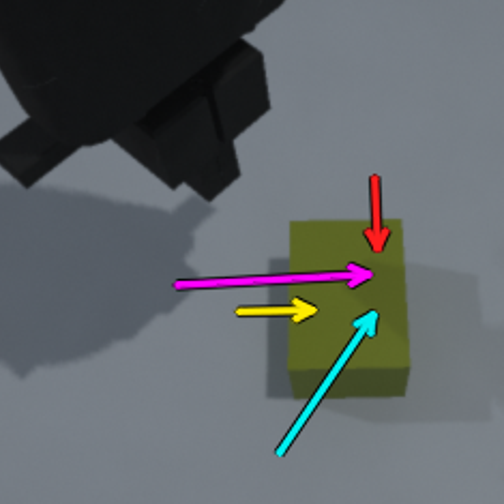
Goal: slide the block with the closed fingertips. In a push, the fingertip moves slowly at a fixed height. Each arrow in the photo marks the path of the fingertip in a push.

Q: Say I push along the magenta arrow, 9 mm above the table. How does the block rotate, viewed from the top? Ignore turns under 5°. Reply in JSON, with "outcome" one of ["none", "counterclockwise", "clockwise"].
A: {"outcome": "clockwise"}
